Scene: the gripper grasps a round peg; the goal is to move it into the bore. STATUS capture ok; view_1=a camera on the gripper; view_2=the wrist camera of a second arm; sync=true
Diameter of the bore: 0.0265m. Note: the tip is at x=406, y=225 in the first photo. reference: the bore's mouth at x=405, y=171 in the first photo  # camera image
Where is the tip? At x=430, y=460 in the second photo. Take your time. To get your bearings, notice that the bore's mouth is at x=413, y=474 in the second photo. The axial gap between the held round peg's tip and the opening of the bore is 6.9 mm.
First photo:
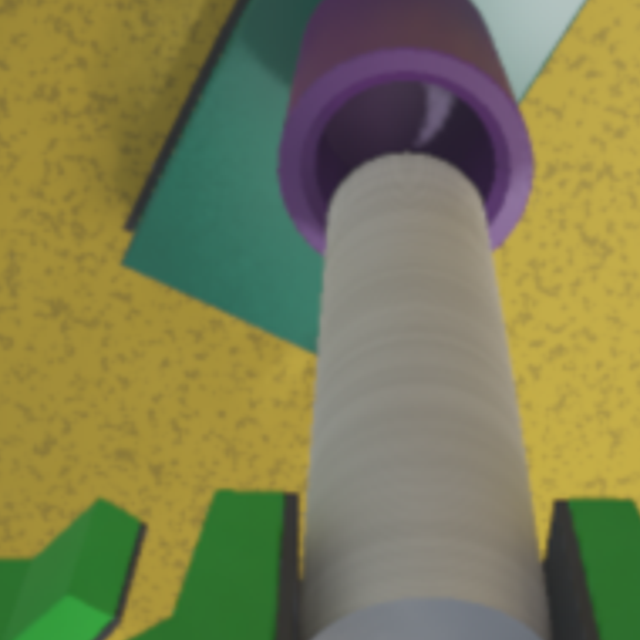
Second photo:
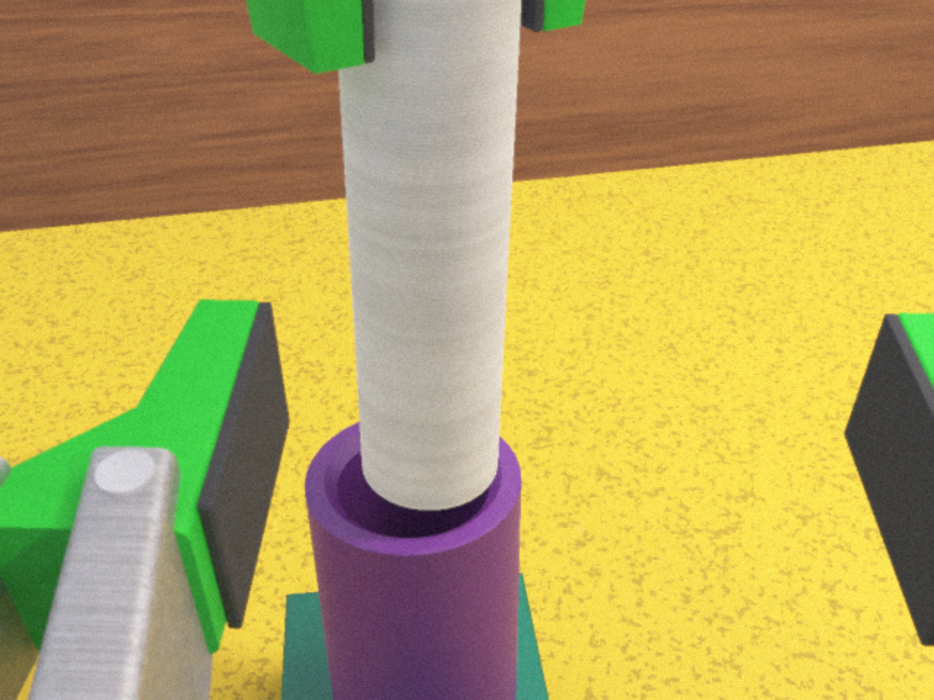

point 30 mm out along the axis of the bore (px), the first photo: x=411, y=258
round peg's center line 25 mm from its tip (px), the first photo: x=411, y=316
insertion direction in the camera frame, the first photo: [0.05, -0.63, 0.78]
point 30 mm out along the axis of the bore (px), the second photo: x=405, y=328
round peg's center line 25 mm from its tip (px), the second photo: x=429, y=337
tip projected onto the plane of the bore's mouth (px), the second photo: x=431, y=492
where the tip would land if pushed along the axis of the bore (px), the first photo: x=405, y=207

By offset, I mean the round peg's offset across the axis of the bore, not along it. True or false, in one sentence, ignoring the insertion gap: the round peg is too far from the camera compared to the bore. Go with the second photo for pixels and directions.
False, it is not too far from the camera.

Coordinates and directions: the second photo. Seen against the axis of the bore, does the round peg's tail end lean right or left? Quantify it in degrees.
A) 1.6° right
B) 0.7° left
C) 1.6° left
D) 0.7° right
A

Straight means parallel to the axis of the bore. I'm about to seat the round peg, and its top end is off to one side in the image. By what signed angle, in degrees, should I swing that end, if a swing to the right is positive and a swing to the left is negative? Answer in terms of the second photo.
-1.6°

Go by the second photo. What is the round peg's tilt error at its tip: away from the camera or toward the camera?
The tip is off by 2.6° away from the camera.
